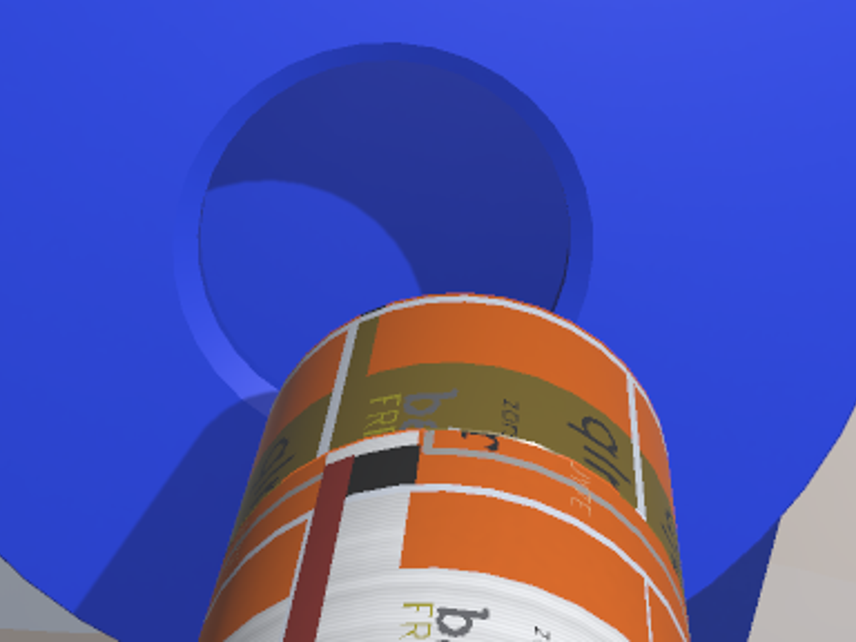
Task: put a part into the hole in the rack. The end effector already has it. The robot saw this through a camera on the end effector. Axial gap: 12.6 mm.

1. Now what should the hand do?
Tilt the part's back end 5° right and 9° towards the camera, pivoting on its tip. Shift the part 5.7 mm left and 9.4 mm towards the camera. Then guide it straight in.
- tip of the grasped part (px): (464, 469)
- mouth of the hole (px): (384, 248)
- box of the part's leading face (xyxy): [263, 290, 666, 635]
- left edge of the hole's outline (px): (195, 248)
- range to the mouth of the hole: 10.1 cm
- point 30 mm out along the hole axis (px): (362, 483)
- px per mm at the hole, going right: 13.8
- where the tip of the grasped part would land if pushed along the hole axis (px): (460, 373)
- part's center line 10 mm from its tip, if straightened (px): (468, 568)
